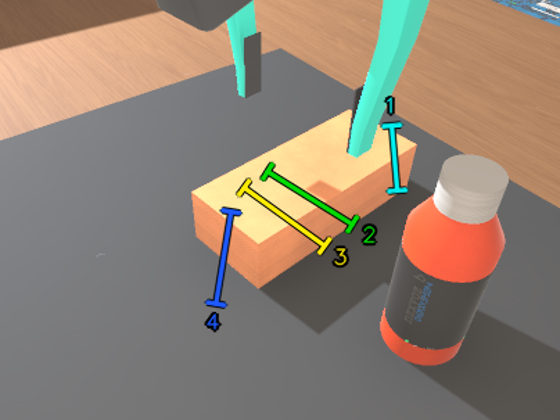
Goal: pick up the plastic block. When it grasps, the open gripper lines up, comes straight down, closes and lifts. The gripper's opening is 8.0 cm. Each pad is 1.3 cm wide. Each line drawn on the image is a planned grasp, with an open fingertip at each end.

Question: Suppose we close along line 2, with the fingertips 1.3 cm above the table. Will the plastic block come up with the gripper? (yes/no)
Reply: yes
